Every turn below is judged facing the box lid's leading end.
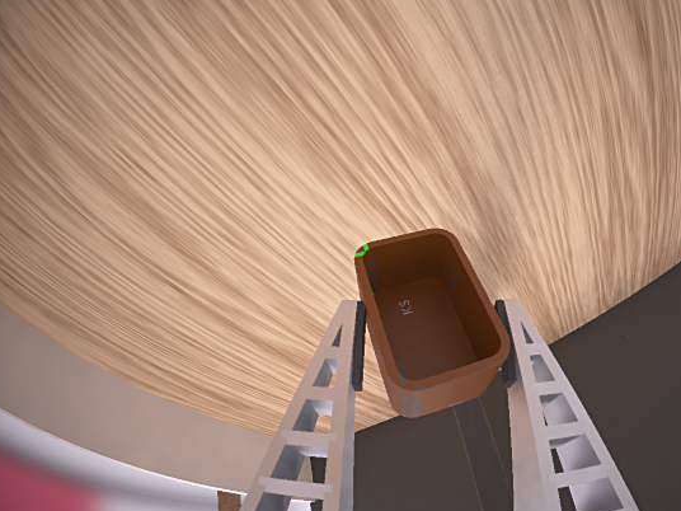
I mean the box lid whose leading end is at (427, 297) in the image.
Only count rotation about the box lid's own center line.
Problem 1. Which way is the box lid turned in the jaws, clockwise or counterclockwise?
Counterclockwise
